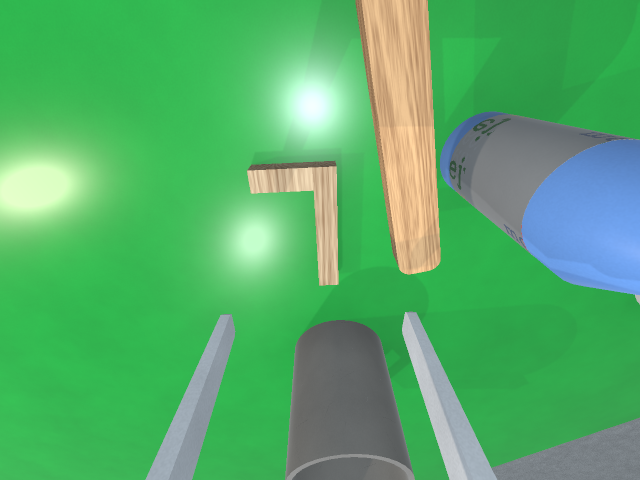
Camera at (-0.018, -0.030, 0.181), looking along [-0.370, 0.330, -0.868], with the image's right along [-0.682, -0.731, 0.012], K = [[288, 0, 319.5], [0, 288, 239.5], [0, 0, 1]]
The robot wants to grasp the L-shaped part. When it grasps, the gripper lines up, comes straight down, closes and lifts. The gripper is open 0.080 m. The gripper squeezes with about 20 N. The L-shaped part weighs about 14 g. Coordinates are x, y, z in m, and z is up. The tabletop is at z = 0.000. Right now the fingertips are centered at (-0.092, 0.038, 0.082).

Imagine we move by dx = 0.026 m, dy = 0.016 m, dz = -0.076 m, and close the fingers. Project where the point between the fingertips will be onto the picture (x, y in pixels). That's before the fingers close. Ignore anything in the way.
(274, 231)

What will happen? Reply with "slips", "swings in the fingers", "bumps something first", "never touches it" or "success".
bumps something first
